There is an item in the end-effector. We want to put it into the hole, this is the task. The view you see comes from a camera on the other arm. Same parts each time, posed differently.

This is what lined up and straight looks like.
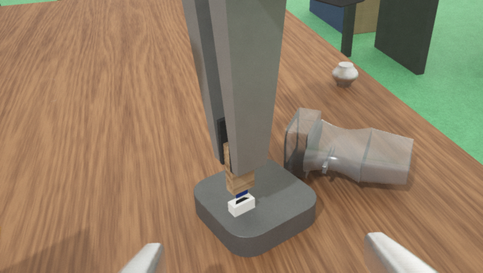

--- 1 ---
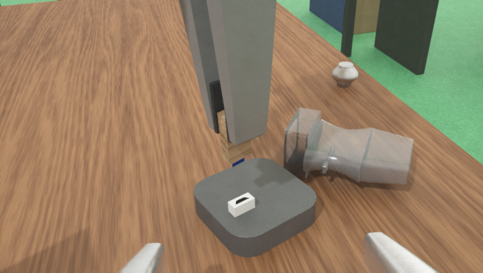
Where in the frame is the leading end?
(237, 163)

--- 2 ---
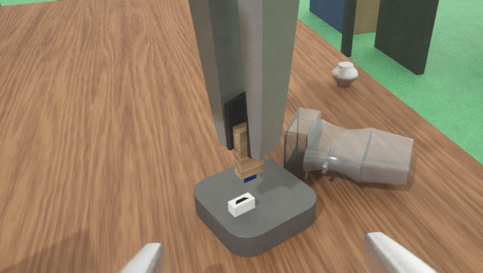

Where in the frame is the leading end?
(249, 179)

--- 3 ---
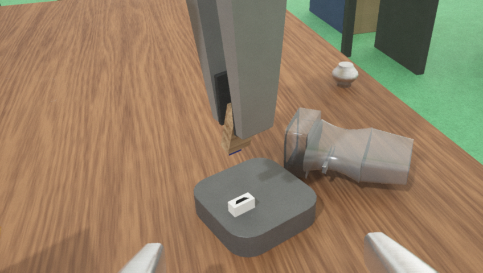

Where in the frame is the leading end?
(234, 152)

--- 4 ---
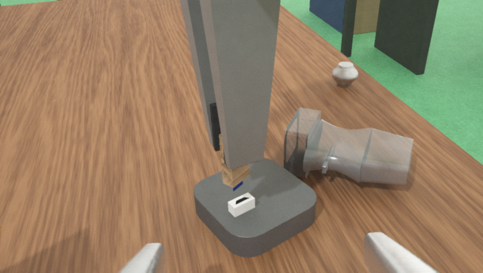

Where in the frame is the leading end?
(236, 187)

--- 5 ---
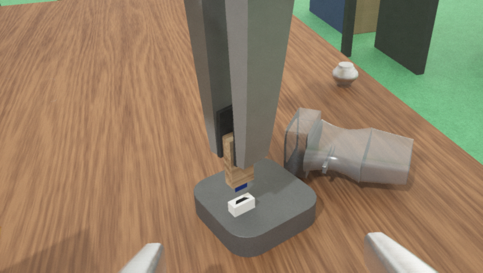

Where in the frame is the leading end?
(240, 188)

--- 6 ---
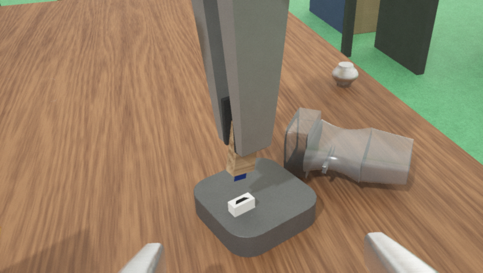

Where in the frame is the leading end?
(238, 179)

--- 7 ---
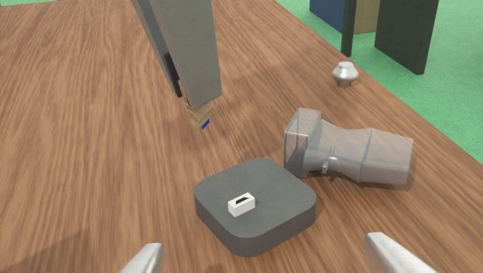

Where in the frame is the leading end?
(204, 125)
